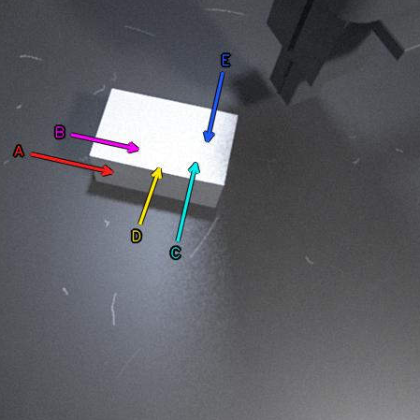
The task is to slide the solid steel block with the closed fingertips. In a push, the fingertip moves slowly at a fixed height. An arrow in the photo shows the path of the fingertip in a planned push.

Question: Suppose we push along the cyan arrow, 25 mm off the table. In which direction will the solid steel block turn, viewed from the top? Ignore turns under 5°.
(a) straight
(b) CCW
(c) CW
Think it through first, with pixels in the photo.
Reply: The push goes from (177, 240) to (195, 164).
In the photo, it goes mostly up.
The center of mass is at (164, 149). Projected to the push's height, it's at (165, 140).
The push's line passes right of the center of mass.
Pushing up, right of the center of mass, turns it counterclockwise.
Answer: b
